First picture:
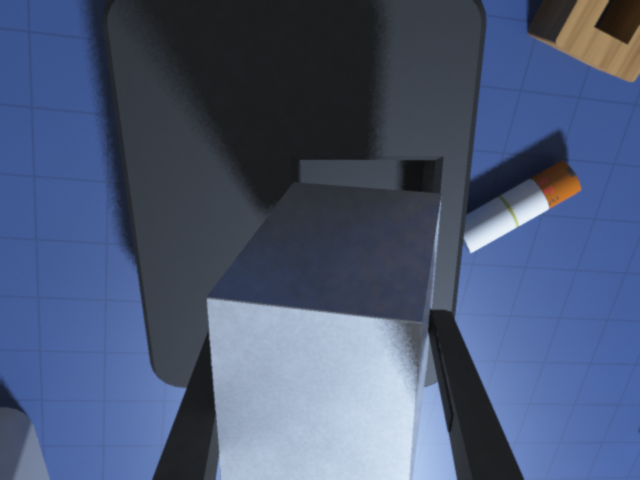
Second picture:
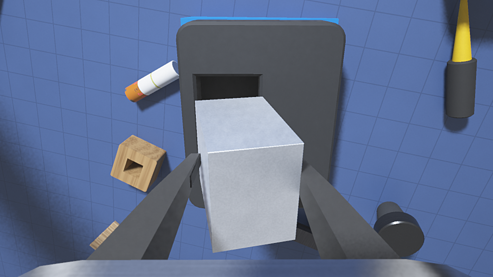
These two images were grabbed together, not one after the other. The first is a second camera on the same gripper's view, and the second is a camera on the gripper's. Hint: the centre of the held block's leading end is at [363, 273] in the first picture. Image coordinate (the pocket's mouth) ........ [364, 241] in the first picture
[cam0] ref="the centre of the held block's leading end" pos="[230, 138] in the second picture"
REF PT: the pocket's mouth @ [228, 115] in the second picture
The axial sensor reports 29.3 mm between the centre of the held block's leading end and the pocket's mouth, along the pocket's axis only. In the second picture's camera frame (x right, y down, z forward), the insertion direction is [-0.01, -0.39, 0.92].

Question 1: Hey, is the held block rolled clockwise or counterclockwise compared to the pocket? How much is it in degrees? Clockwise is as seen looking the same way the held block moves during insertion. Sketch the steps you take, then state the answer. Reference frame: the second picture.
Across its leading end, its midline runs from [197, 141] to [261, 135]
Matched to the pocket, that would run from [197, 141] to [261, 135]
So it's rolled about 0°
Answer: 0 deg

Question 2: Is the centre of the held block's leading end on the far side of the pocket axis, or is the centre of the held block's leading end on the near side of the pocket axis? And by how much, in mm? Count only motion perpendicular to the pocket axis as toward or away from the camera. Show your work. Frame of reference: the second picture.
The second picture: leading end at [230, 138], pocket at [228, 115]
The first picture: leading end at [363, 273], pocket at [364, 241]
Let g be the gap along the axis, d the offset away from the second picture's camera, and s the offset to the right in the second picture
s ≈ 2.9 mm
In the second picture it looks 13.7 mm out along the axis: 0.33 g + 0.94 d - 0.02 s = 13.7
In the first picture it looks 8.8 mm out along the axis: 0.45 g - 0.86 d - 0.25 s = 8.8
Solving: g = 29.4 mm, d = 4.3 mm
Answer: Far side, 4.3 mm

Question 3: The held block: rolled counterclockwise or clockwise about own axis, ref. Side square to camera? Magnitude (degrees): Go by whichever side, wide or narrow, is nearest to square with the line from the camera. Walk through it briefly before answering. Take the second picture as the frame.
Across its leading end, its midline runs from [197, 141] to [261, 135]
Square to the camera, that would run from [200, 151] to [259, 126]
So it's rolled about 20° clockwise
Answer: Clockwise, 20 deg

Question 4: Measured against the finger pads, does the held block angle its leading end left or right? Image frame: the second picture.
Left

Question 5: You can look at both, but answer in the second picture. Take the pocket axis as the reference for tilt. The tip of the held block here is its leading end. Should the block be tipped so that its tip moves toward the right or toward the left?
Its tip should move toward the right.
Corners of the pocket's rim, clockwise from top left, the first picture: [297, 162], [436, 162], [424, 312], [300, 312]
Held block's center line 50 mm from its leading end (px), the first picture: [326, 378]
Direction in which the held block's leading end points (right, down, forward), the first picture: [0.22, -0.41, 0.89]
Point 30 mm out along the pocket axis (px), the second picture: [226, 132]
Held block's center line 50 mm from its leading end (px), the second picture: [248, 182]
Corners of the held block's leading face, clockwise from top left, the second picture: [194, 100], [262, 96], [260, 171], [199, 178]
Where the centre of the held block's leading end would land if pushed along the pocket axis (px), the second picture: [231, 122]
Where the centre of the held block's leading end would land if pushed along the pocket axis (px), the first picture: [357, 228]

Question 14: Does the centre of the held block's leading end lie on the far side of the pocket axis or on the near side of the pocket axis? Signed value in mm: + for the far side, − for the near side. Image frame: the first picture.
-4.9
